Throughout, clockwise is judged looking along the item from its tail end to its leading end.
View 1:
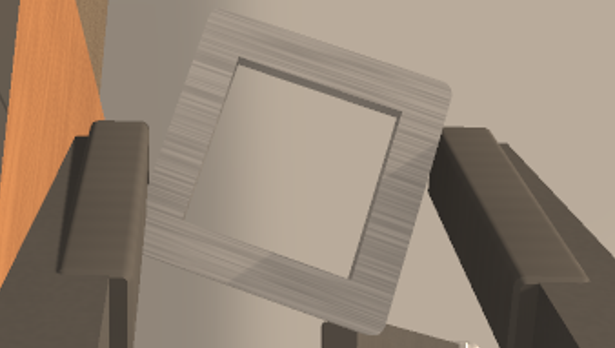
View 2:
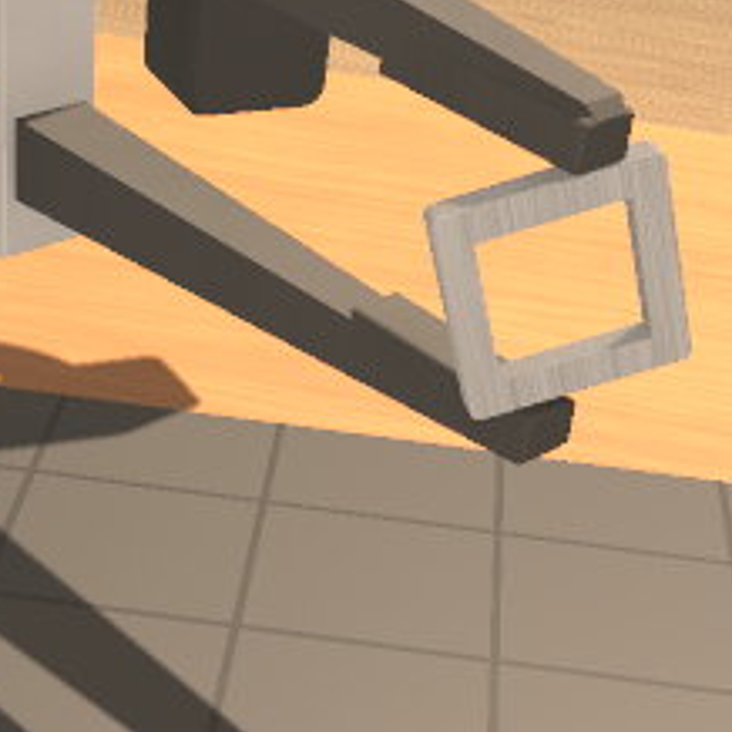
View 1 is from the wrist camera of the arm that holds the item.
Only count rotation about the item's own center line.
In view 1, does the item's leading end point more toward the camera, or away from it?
away
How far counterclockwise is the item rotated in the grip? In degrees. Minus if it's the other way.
-18
